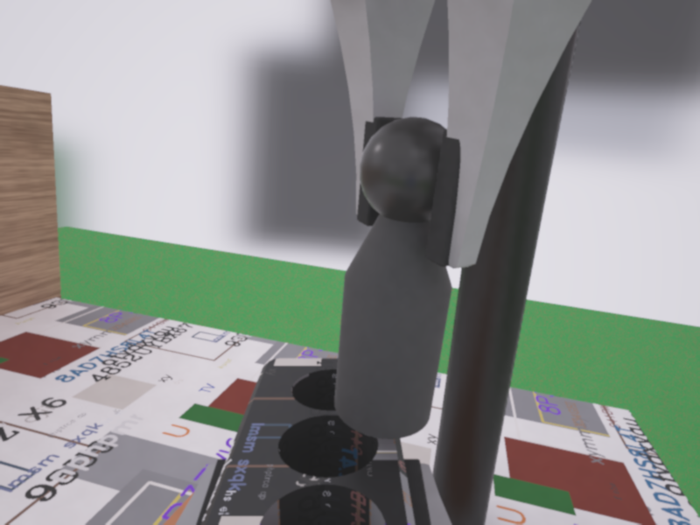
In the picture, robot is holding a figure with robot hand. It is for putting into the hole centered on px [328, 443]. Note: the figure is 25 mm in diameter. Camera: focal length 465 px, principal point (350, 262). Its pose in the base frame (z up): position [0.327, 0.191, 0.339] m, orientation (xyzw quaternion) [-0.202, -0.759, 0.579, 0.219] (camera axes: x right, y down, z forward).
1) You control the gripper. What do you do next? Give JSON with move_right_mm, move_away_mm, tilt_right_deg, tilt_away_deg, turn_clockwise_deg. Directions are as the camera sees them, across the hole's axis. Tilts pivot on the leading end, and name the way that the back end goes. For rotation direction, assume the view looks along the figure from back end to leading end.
{"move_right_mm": -13.8, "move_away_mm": -5.2, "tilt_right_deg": -5, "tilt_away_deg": 7, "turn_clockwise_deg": 0}

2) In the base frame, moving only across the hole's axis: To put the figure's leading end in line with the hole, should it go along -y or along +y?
-y

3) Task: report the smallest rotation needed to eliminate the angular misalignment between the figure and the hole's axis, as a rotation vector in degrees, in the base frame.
[8, 0, -1]

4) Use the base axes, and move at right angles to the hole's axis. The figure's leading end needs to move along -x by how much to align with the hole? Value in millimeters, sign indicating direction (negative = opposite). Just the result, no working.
-14.2

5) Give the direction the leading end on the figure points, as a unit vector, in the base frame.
[-0.09, -0.09, -0.99]

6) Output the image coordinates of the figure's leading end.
(382, 406)

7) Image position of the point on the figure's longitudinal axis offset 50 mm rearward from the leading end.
(405, 221)

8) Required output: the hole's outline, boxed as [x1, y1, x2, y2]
[278, 415, 378, 477]

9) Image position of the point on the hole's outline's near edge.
(325, 477)

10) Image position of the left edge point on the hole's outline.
(278, 442)

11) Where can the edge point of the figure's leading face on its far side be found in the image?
(380, 379)

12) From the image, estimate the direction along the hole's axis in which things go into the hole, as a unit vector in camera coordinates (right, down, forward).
[0.00, 0.97, 0.24]

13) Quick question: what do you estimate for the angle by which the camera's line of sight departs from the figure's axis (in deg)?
53 degrees

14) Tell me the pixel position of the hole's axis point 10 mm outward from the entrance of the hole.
(328, 407)

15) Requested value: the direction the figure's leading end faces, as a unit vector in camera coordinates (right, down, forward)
[-0.08, 0.93, 0.35]

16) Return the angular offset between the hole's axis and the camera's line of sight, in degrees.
55 degrees

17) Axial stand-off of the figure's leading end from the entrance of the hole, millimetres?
7.4 mm

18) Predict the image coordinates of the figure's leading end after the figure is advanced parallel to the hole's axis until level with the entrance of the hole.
(381, 431)

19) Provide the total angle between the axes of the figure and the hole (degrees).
8 degrees
